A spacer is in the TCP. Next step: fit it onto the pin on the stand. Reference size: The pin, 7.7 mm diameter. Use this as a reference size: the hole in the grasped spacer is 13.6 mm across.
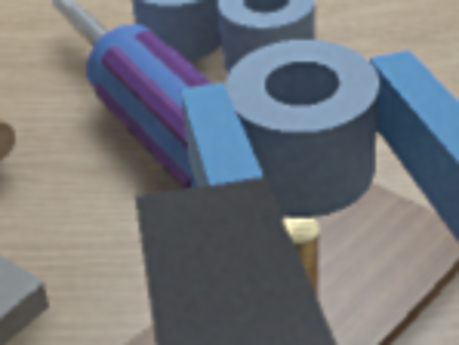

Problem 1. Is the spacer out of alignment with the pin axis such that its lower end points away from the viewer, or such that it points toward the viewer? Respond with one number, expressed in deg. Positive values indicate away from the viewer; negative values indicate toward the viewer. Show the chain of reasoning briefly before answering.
Lower end at [303, 170]
20 mm back along its center line: [302, 87]
If it were straight, that would be at [302, 87]
The difference has a component of 0.0 px toward the viewer
At about 3.36 px/mm, that's 0.0 / 3.36 = 0.0 mm
Its top leans asin(0.0 / 20) = 0° that way
Answer: 0
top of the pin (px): [299, 229]
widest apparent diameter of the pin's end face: 39 px
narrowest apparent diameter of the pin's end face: 27 px
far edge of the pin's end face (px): [299, 216]
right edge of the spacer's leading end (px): [375, 166]
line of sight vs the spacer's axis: 48 degrees
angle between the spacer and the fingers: 75 degrees
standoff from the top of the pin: 15.4 mm
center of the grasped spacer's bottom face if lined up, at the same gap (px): [299, 172]
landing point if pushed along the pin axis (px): [303, 226]
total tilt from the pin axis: 0 degrees
